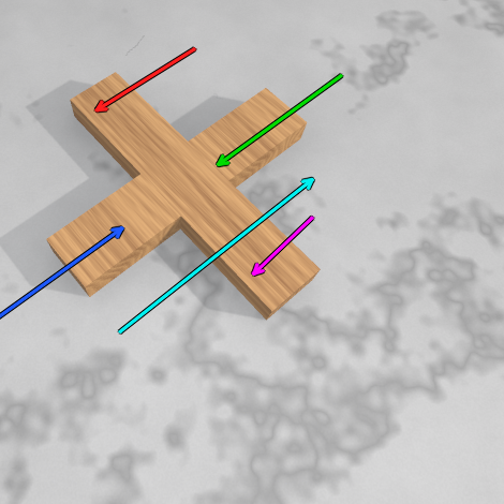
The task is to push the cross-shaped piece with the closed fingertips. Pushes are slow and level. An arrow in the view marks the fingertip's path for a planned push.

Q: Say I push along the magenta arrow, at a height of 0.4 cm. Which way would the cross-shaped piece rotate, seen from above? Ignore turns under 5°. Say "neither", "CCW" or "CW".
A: CW
